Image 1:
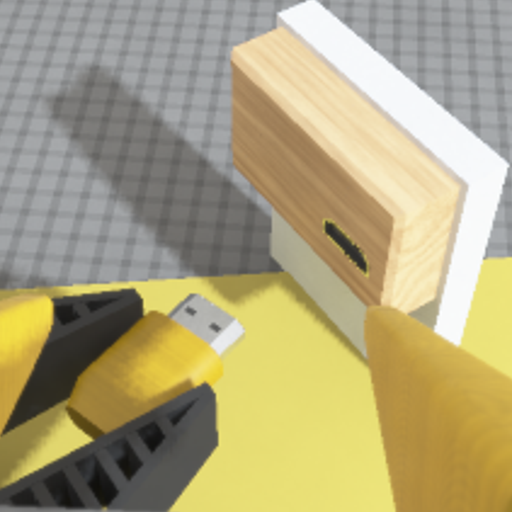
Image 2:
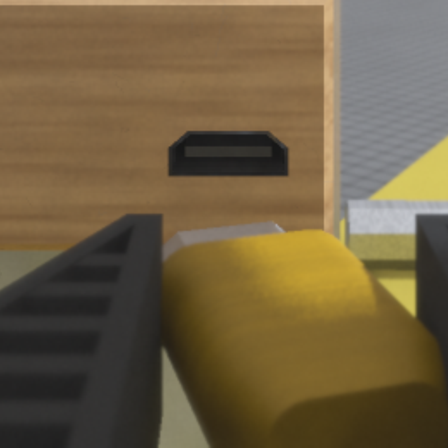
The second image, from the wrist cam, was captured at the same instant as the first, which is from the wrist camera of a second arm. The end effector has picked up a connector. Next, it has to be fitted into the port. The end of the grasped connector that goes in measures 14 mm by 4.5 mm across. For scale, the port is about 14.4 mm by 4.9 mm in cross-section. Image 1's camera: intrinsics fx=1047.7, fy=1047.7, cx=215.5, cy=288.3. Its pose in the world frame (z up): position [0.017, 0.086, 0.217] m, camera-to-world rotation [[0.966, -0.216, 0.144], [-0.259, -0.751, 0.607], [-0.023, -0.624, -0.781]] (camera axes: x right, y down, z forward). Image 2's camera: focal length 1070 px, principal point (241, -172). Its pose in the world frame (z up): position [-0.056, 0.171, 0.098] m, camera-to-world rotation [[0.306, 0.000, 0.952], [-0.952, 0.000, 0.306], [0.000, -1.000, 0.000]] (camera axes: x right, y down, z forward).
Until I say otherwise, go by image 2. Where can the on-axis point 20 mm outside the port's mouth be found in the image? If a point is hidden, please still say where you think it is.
(226, 208)

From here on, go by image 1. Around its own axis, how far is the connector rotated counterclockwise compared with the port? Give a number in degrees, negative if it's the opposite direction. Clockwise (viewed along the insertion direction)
0

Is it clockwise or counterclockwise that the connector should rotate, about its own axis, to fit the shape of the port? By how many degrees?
0 degrees

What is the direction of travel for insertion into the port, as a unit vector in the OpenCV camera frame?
[0.84, -0.44, 0.32]

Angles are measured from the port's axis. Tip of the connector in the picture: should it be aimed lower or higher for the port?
lower

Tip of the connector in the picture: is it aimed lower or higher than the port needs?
higher

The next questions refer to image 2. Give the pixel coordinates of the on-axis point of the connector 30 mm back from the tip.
(337, 407)

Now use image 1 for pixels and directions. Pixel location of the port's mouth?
(345, 244)

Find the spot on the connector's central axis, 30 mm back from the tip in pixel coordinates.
(110, 415)

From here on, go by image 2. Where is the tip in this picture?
(224, 248)

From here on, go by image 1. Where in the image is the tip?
(217, 312)

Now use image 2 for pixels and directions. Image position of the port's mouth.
(228, 153)

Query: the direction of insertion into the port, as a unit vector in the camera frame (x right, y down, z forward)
[0.00, 0.00, 1.00]

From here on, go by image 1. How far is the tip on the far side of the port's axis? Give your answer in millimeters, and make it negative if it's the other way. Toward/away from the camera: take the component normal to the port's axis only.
0.0

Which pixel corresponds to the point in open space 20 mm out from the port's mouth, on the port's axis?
(264, 287)

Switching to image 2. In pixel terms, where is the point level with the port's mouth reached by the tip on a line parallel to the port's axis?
(228, 153)

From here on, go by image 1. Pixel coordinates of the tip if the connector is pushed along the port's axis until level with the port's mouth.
(345, 244)

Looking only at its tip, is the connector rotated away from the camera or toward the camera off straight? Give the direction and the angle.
Away from the camera, 9°

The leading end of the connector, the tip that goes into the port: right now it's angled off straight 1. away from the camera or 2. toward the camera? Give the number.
1

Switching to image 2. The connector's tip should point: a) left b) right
b

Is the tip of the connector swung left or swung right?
It's swung left.
